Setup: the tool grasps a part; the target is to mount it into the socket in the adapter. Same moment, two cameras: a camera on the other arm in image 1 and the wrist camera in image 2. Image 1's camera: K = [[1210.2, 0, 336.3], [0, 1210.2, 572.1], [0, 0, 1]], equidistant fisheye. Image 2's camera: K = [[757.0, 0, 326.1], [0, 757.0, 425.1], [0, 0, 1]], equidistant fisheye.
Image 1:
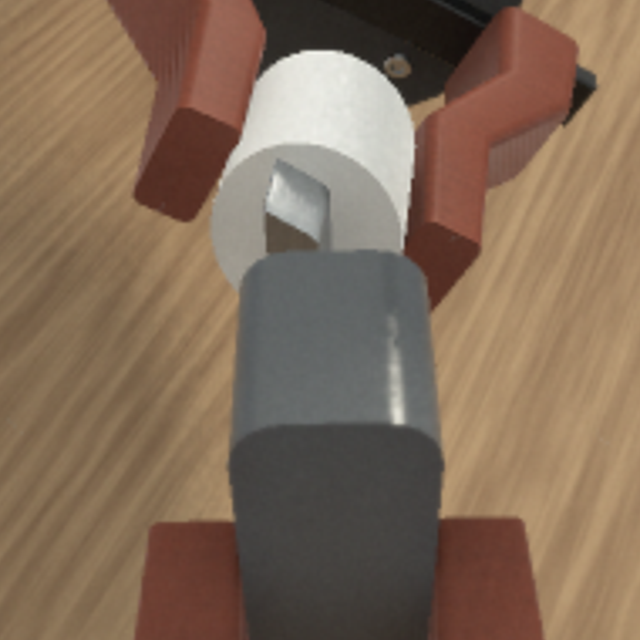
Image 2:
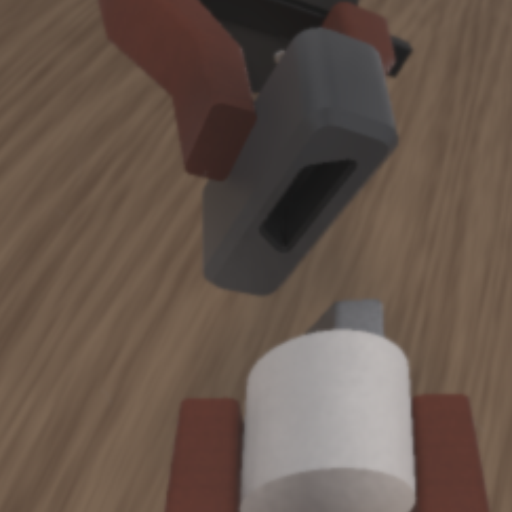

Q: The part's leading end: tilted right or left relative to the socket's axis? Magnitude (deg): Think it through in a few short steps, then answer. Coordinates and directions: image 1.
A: Leading end at (295, 292)
30 mm back along its center line: (326, 146)
If it were straight, that would be at (298, 150)
The difference has a component of 27.8 px right
At about 7.44 px/mm, that's 27.8 / 7.44 = 3.7 mm
Its rear end leans asin(3.7 / 30) = 7° that way, so its leading end points left
Answer: left, 7°
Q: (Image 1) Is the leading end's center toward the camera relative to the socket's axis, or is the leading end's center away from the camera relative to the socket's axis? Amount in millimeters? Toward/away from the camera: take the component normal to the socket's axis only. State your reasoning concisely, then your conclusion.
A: Image 1: leading end at (295, 292), socket at (340, 401)
Image 2: leading end at (326, 332), socket at (300, 205)
Let g be the gap along the axis, d the offset away from image 1's camera, and s the offset to the right in image 1
s ≈ -4.9 mm
In image 1 it looks 12.9 mm out along the axis: 0.72 g - 0.7 d - 0.02 s = 12.9
In image 2 it looks 21.0 mm out along the axis: 0.76 g + 0.56 d - 0.31 s = 21.0
Solving: g = 22.2 mm, d = 4.6 mm
Answer: away, 4.6 mm
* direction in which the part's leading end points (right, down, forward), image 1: [-0.11, 0.82, -0.57]
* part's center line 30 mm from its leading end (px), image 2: (325, 504)
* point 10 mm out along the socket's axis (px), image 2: (305, 251)
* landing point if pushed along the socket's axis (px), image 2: (314, 226)
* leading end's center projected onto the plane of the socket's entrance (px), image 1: (293, 430)
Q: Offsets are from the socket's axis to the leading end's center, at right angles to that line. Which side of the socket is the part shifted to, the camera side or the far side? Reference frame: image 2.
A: The far side, 6.3 mm.
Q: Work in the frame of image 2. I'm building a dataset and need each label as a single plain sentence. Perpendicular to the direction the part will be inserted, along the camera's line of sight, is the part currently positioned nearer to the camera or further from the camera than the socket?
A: It is positioned further from the camera.
